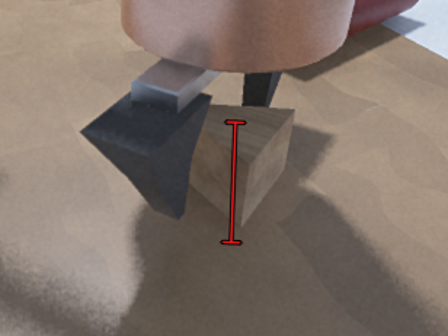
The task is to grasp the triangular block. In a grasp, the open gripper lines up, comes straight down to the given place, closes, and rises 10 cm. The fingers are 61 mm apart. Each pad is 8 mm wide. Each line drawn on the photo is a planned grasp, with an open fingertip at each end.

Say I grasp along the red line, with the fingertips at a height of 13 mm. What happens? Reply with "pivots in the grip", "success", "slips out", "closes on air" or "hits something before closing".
success
